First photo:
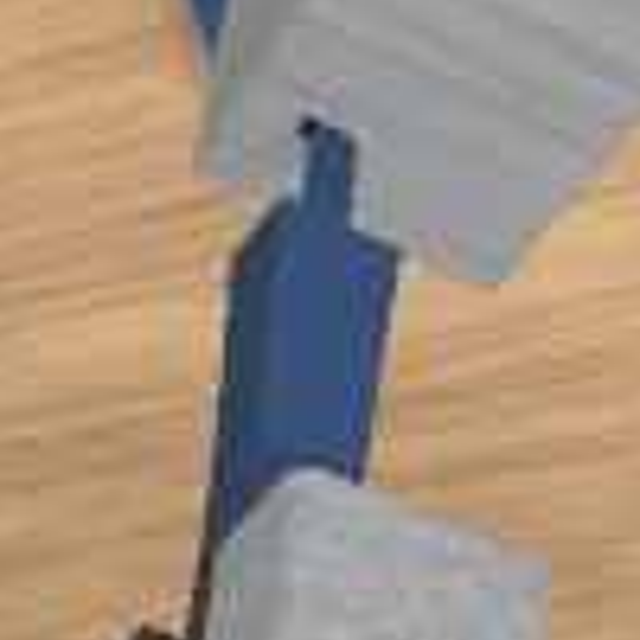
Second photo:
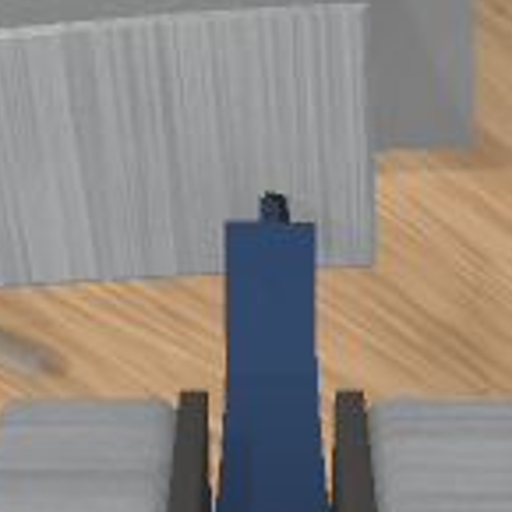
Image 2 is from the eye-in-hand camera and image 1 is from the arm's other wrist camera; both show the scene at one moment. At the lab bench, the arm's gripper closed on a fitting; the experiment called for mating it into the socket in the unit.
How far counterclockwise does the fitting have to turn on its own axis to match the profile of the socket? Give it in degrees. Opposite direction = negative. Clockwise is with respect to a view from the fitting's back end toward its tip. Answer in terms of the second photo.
4
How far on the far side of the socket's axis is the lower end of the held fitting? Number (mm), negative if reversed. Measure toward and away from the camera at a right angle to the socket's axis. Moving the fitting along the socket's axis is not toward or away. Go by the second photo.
-1
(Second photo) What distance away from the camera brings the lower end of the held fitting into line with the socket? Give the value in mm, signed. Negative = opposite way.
1
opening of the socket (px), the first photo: (321, 134)
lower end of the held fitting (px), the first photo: (332, 131)
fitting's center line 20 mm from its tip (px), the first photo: (309, 302)
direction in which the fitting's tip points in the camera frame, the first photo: [0.00, -0.76, 0.65]
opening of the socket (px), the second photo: (277, 211)
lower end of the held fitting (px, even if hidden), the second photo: (268, 207)
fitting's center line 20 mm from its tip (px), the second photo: (269, 299)
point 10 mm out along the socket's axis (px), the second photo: (278, 254)
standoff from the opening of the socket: 0 mm
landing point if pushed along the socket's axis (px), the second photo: (268, 206)
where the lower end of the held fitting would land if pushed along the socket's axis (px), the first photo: (332, 130)
